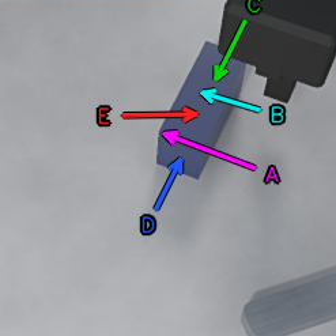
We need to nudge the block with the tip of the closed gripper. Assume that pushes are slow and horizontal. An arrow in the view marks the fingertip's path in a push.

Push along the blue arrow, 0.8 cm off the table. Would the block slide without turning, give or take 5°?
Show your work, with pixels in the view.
The push goes from [156, 208] to [180, 160].
In the view, it goes mostly up.
The center of mass is at [202, 109]. Projected to the push's height, it's at [200, 118].
The push's line passes through the center of mass.
Pushing up, through the center of mass, slides it with almost no turn.
Answer: Yes
